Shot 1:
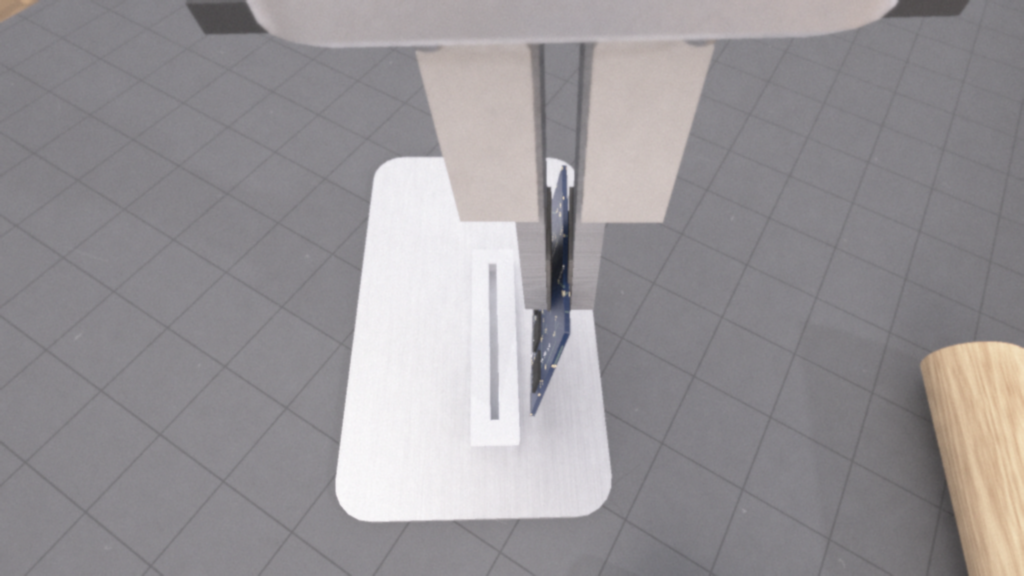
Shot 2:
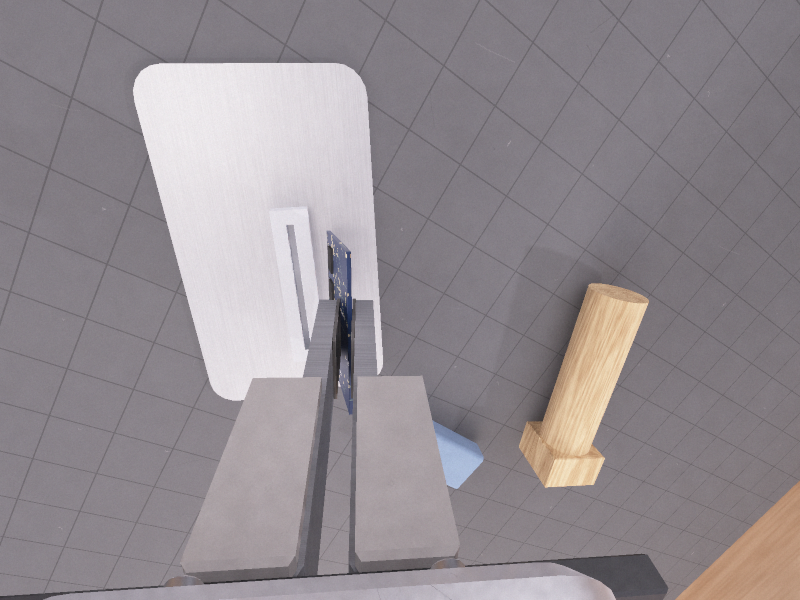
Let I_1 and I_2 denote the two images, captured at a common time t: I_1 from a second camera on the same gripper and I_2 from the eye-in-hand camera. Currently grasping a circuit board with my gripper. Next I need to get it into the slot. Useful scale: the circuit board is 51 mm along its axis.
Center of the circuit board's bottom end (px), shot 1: x=533, y=334
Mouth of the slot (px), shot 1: x=493, y=335
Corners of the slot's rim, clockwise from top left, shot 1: x=489, y=262, x=496, y=262, x=499, y=419, x=490, y=420
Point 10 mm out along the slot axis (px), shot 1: x=494, y=321
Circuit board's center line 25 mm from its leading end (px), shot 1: x=547, y=293
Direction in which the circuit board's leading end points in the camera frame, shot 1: [-0.14, 0.58, 0.80]
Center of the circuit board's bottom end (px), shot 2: x=330, y=296
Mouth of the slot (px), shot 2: x=299, y=291
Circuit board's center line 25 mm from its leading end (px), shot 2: x=338, y=314
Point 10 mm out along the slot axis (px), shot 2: x=298, y=299
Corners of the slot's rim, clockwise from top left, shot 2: x=286, y=225, x=293, y=224, x=311, y=348, x=305, y=349
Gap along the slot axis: 0.0047 m
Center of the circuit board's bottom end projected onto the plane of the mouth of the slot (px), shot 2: x=330, y=292
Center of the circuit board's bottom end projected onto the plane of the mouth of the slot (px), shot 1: x=533, y=340
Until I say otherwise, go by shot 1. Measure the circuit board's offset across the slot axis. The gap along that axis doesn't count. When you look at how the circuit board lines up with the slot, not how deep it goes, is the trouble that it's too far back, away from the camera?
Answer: No
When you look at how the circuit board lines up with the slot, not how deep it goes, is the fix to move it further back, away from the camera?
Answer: Yes
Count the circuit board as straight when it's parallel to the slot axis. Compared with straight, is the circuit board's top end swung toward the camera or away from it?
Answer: The top end is swung away from the camera.
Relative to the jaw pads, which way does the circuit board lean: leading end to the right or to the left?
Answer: Left
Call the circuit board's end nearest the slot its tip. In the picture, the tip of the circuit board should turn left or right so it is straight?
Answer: right
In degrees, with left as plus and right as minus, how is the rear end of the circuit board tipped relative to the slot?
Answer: -6°
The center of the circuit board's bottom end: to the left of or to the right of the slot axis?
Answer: Right
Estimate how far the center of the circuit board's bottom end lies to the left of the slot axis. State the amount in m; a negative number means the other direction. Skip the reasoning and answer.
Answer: -0.0138
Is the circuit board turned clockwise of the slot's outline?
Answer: Yes.
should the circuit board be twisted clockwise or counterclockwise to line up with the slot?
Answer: counterclockwise
